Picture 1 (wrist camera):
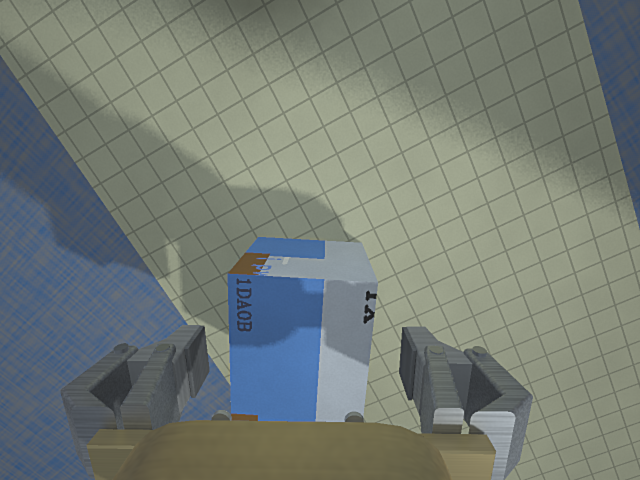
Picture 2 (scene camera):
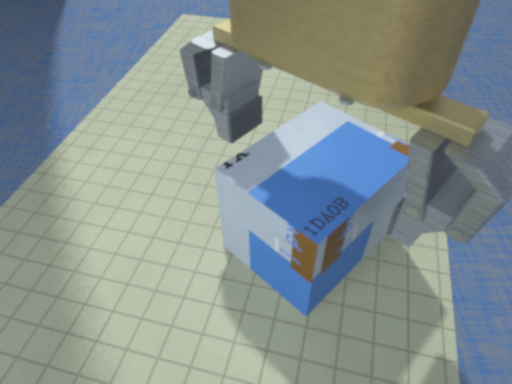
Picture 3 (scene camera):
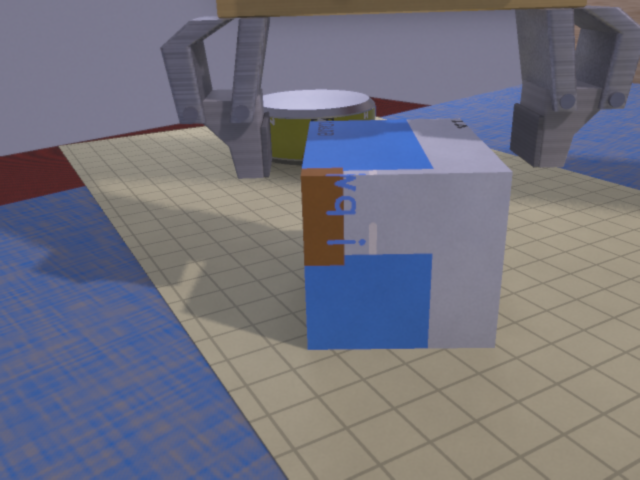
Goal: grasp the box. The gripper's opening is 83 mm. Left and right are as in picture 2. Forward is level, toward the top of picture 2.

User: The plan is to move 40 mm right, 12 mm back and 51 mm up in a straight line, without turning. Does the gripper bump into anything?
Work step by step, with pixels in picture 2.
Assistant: Path of the gripper's tip: (315, 170) to (450, 83)
Height above the table: 48 mm to 99 mm
Nothing is in the way.
Answer: No.
